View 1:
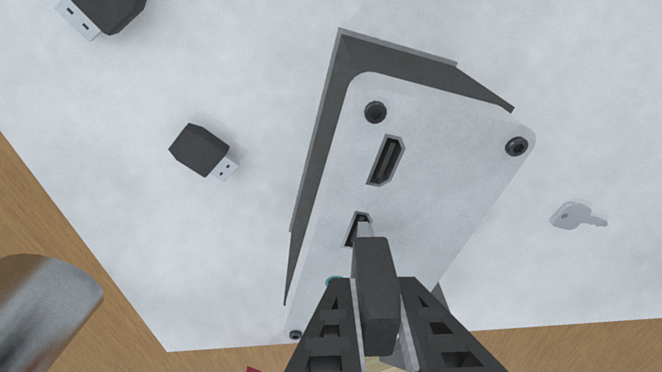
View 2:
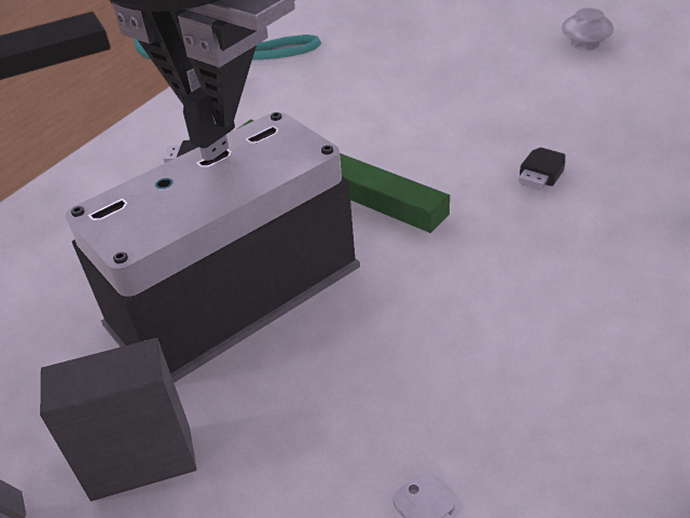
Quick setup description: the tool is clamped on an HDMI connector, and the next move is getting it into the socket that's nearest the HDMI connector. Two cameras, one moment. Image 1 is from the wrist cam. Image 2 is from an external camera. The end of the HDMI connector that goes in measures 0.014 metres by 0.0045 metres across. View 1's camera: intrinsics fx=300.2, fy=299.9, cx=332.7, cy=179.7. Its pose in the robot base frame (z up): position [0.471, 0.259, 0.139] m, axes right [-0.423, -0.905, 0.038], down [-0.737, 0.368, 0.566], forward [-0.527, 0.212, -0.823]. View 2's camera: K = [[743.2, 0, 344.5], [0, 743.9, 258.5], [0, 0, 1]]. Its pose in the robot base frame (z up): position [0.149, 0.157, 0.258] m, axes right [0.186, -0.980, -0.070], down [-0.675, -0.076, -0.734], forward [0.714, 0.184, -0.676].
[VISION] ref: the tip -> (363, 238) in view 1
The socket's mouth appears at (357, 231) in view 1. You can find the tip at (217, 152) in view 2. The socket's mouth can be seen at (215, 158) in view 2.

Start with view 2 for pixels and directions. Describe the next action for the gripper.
Turn the HDMI connector 14 degrees clockwise, as seen from its rear end. Shift the HDMI connector 0.13 cm left and 0.09 cm to the far side. Then slide it straight in.
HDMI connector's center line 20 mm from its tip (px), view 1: (373, 295)
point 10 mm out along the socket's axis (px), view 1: (361, 256)
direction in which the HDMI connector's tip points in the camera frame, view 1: [-0.04, -0.56, 0.82]
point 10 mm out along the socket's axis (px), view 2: (211, 139)
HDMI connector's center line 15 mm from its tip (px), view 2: (210, 123)
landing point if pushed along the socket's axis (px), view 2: (218, 159)
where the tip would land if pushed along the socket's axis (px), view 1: (362, 230)
